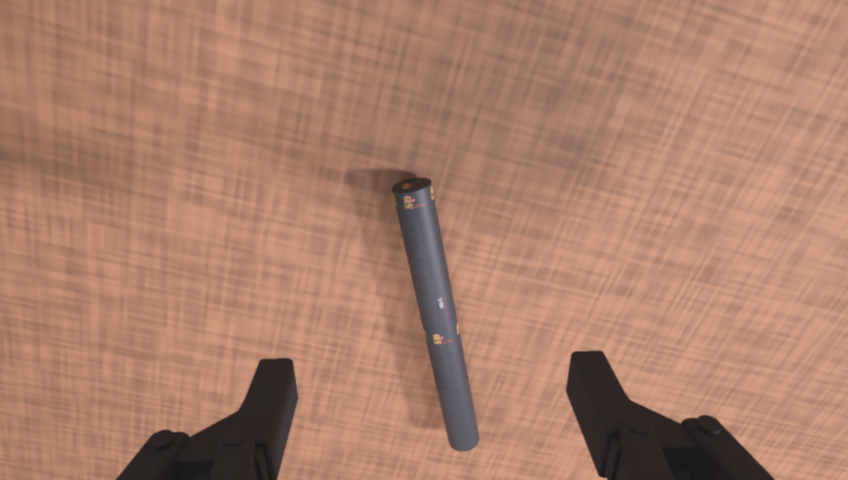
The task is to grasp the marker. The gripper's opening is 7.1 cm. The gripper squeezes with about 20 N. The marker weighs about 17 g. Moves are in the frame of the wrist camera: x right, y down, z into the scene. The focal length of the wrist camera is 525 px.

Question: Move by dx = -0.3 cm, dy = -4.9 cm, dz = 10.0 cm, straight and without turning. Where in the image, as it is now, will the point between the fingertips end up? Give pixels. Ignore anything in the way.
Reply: (421, 210)

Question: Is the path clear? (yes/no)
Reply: no

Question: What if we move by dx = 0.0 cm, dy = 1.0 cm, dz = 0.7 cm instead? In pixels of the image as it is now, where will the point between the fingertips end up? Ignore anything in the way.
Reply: (432, 405)
